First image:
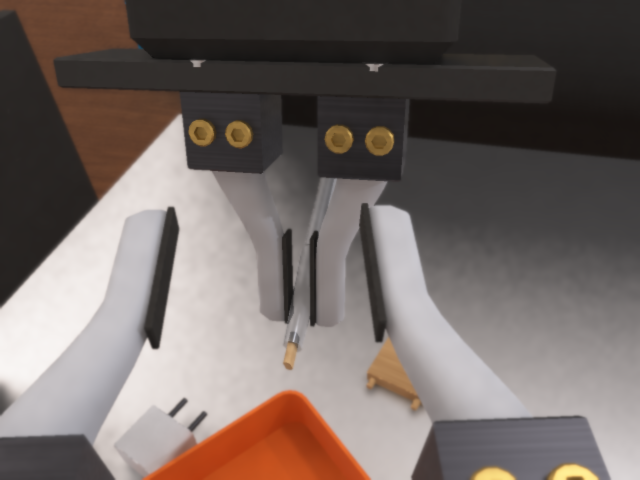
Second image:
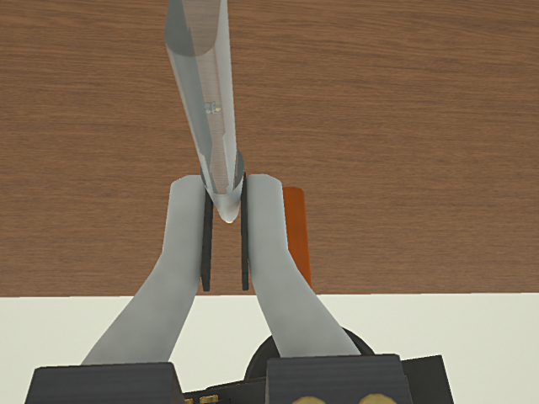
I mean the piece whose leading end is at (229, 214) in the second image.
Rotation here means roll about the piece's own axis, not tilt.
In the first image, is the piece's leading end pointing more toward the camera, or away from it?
Toward

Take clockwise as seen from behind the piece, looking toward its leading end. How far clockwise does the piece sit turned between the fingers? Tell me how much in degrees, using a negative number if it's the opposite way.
6
